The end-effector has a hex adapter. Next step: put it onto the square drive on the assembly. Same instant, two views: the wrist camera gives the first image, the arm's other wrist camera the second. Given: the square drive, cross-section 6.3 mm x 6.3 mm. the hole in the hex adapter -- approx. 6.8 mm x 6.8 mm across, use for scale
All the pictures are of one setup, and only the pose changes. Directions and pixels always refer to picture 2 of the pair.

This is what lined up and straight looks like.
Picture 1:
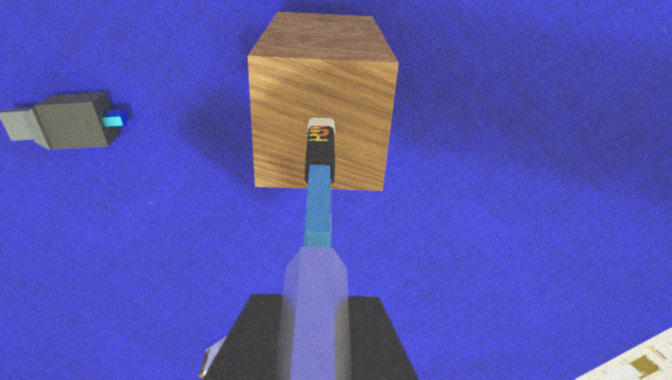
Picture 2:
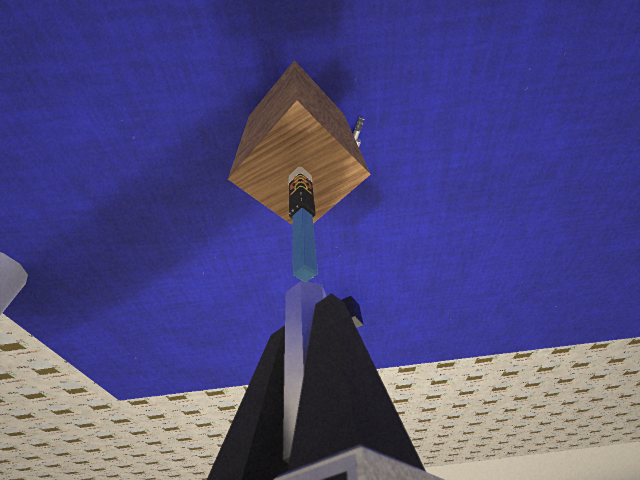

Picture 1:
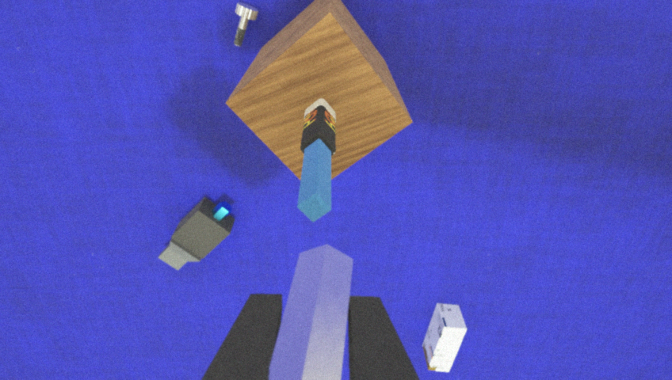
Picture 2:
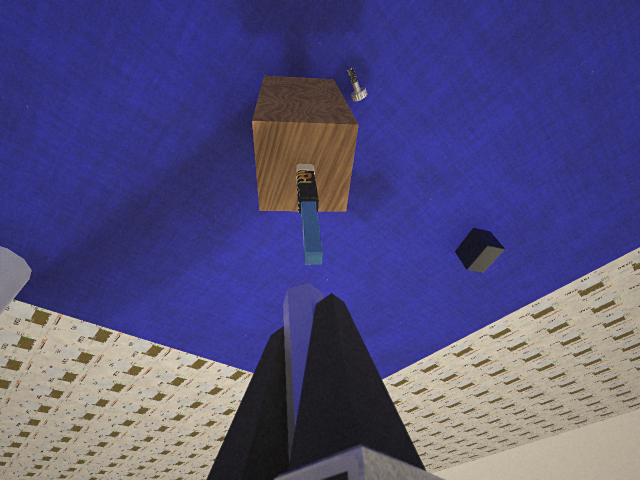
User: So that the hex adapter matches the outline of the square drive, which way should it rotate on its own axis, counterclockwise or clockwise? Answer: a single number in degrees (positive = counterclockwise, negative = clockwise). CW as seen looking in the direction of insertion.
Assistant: 12
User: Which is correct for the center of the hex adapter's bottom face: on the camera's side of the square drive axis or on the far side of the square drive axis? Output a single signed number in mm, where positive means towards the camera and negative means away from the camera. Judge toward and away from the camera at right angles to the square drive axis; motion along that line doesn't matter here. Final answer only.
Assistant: 0.3
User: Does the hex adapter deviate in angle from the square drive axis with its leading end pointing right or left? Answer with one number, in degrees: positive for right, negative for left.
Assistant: -3
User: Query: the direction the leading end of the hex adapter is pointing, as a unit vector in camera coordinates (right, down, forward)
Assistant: [-0.13, -0.55, 0.83]

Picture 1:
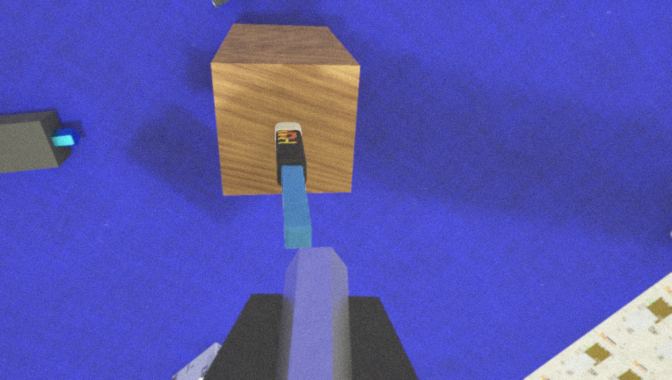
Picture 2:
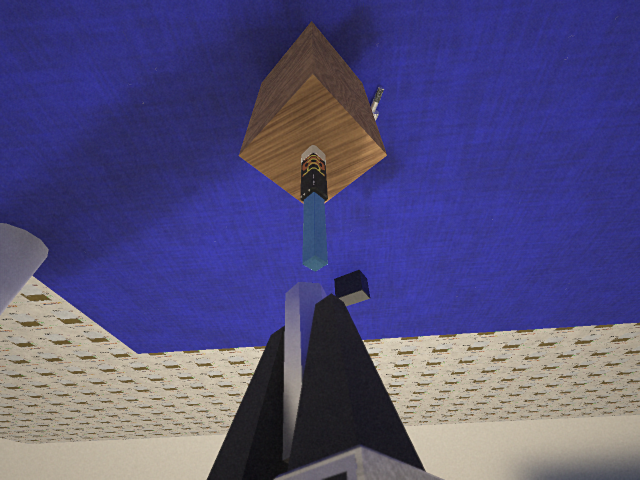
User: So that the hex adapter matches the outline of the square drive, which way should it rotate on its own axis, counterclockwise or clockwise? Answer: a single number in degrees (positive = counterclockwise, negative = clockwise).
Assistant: -4
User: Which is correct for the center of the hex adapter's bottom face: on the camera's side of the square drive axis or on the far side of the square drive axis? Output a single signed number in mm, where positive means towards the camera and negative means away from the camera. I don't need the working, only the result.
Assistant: -2.0
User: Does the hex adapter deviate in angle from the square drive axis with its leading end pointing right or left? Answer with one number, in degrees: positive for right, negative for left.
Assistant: -3
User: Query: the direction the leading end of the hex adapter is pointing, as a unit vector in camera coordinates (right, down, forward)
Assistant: [-0.08, -0.64, 0.76]

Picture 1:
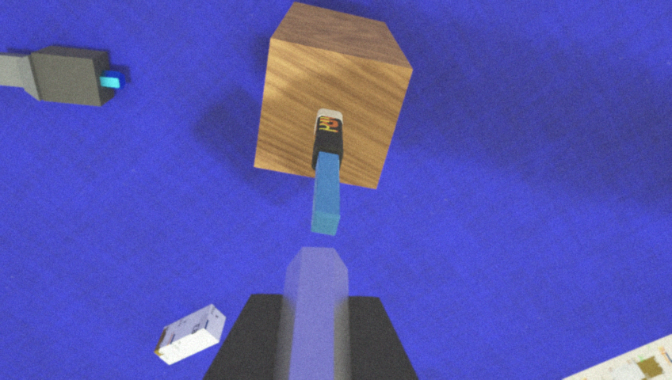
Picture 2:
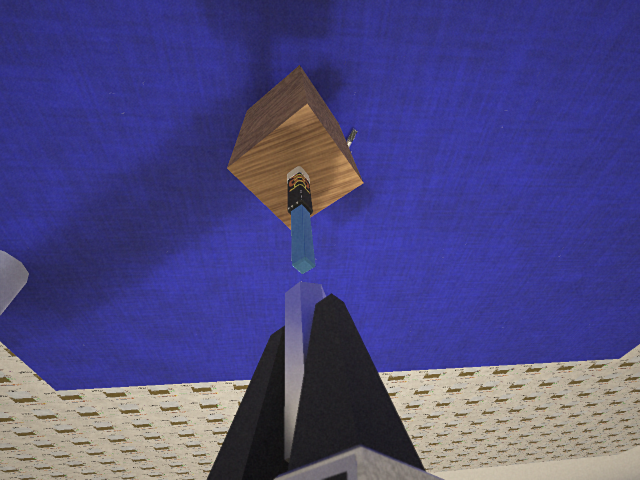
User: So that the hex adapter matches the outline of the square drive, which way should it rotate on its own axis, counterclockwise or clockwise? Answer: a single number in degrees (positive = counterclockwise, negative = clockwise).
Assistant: -9
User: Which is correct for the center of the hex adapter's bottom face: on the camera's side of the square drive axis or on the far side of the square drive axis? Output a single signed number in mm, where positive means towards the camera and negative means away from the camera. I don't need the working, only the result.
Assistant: 1.9
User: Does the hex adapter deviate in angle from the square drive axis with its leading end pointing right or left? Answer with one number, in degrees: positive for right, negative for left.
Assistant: 0
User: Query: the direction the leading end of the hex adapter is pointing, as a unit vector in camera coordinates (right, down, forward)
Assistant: [-0.09, -0.64, 0.77]

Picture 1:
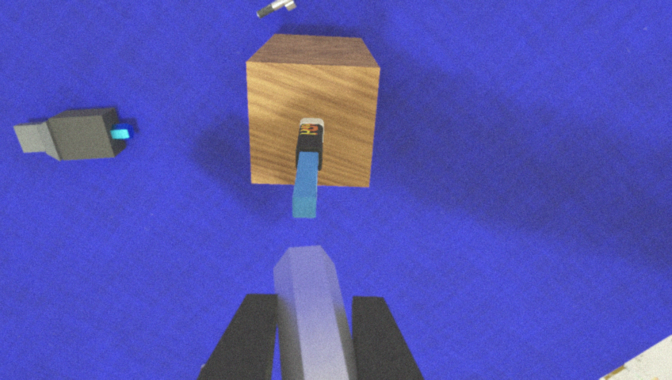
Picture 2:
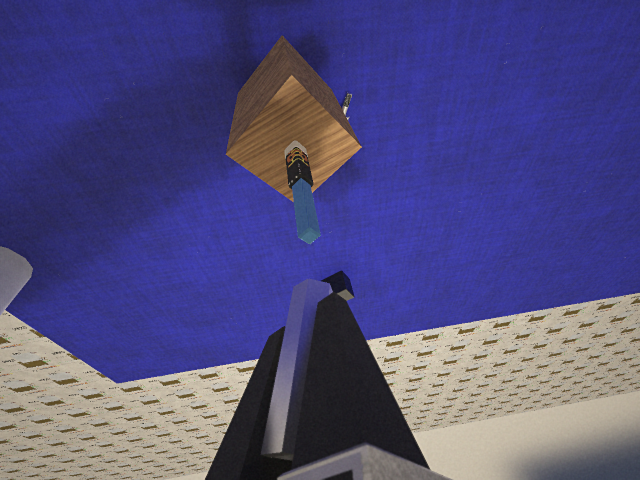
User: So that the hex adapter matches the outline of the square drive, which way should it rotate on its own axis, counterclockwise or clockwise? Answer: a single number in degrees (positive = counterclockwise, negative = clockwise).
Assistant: 0
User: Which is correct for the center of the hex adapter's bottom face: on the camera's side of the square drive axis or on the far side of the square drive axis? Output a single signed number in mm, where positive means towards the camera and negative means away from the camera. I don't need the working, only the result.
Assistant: -0.2
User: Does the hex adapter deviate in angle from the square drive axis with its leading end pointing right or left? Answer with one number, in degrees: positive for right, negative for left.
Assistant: 13
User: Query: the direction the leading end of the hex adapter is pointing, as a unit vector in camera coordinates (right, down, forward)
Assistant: [0.09, -0.69, 0.72]
